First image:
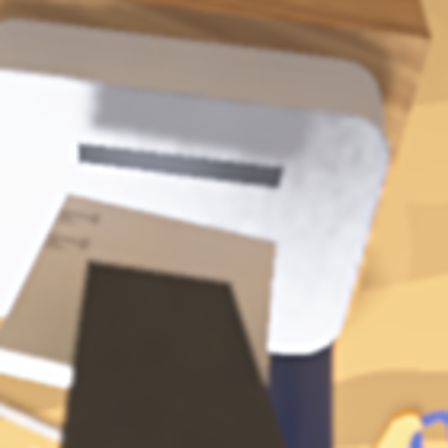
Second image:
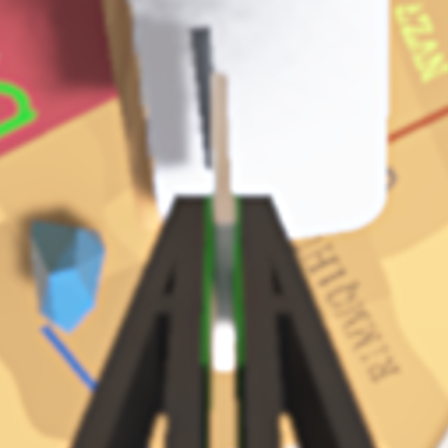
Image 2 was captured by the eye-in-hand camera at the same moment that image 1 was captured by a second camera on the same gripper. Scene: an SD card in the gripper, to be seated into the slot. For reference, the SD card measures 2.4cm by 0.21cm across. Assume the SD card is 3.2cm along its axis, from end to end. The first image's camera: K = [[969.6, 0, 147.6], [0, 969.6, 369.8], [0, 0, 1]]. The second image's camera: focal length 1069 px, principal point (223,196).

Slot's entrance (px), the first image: (179,165)
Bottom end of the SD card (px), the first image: (170,223)
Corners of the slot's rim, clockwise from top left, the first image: (77,141), (284,167), (279,189), (76,163)
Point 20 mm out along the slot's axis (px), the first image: (165,264)
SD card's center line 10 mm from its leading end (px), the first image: (158,266)
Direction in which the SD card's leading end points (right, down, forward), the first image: [0.14, -0.57, 0.81]
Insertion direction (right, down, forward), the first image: [0.09, -0.68, 0.73]
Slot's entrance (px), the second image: (207,101)
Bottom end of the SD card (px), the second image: (219,143)
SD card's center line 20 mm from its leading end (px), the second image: (222,234)
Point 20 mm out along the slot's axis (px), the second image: (226,172)
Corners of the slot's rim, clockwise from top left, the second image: (189,27), (210,24), (223,169), (204,172)
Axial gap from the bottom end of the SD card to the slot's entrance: 12.2 mm
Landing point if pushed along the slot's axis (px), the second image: (207,102)
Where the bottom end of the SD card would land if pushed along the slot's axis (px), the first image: (178,166)
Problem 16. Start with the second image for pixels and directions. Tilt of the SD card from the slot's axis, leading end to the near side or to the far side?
Near side
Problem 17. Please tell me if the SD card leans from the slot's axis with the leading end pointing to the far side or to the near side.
Near side
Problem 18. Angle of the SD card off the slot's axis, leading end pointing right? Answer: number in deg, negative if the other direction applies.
8
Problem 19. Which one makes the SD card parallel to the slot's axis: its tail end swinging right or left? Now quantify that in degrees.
8° right
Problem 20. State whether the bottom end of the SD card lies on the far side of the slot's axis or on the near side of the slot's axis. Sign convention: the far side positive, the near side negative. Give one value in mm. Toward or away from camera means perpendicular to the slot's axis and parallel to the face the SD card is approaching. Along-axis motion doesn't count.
0.1
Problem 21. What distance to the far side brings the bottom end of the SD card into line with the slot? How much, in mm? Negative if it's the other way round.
-0.1
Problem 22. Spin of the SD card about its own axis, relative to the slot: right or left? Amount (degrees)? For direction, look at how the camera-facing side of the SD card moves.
5° right
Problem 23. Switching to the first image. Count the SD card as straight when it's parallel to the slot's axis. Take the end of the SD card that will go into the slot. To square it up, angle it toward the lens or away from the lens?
Toward the lens
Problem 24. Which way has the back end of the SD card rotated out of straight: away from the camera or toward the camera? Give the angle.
Toward the camera, 8°
